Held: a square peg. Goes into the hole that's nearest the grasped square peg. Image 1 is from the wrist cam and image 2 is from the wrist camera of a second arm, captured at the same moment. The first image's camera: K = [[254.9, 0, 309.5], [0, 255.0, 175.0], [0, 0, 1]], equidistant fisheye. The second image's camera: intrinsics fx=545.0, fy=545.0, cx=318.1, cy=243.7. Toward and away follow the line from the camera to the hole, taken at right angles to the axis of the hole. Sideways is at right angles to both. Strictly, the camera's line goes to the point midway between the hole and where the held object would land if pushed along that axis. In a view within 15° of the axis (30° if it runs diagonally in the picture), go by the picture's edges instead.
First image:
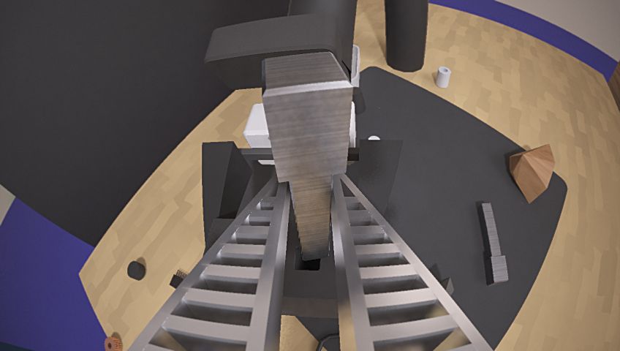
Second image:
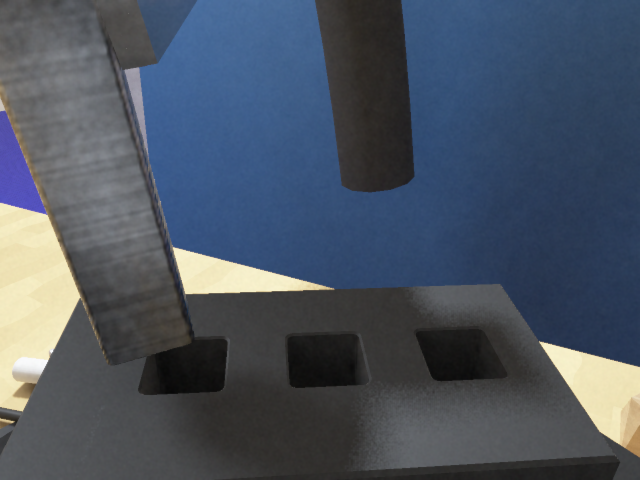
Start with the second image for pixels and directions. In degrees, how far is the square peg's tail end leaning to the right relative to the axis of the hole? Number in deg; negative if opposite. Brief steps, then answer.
Tip at (150, 330)
30 mm back along its center line: (90, 147)
If it were straight, that would be at (119, 143)
The difference has a component of 29.9 px to the left
At about 8.45 px/mm, that's 29.9 / 8.45 = 3.5 mm
Its tail end leans asin(3.5 / 30) = 7° that way, so its tip points to the right
=> -7
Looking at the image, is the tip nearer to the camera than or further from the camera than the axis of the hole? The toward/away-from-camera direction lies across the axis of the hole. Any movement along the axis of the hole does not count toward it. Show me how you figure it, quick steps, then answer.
The second image: tip at (150, 330), hole at (186, 363)
The first image: tip at (313, 247), hole at (307, 258)
Let g be the gap along the axis, d the offset away from the second image's camera, and s the offset to the right in the second image
s ≈ -4.8 mm
In the second image it looks 5.9 mm out along the axis: 0.75 g + 0.66 d + 0.02 s = 5.9
In the first image it looks 3.4 mm out along the axis: 0.39 g - 0.89 d + 0.23 s = 3.4
Solving: g = 9.0 mm, d = -1.1 mm
=> nearer
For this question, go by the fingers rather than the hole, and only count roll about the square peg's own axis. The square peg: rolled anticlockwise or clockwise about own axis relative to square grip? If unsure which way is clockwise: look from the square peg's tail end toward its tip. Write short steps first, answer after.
Across its tip, its midline runs from (111, 341) to (187, 320)
Square in the fingers, that would run from (112, 337) to (187, 323)
So it's rolled about 9° anticlockwise
=> anticlockwise
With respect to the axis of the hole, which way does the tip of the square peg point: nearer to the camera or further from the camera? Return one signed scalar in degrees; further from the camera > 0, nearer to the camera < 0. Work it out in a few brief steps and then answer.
Tip at (150, 330)
30 mm back along its center line: (90, 147)
If it were straight, that would be at (119, 143)
The difference has a component of 0.2 px nearer to the camera
At about 2.59 px/mm, that's 0.2 / 2.59 = 0.1 mm
Its tail end leans asin(0.1 / 30) = 0° that way
=> 0
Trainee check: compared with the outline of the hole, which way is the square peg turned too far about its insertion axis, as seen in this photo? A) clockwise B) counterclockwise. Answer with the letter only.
B
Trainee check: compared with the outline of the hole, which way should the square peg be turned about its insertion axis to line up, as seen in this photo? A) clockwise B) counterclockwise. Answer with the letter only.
A
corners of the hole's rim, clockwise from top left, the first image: (296, 246), (320, 246), (319, 270), (293, 269)
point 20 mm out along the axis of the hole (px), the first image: (300, 242)
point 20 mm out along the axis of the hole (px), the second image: (173, 260)
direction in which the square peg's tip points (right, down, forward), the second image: [0.09, 0.85, 0.53]
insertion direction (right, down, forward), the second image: [-0.02, 0.87, 0.49]
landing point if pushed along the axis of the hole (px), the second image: (157, 374)
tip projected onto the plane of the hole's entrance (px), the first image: (316, 254)
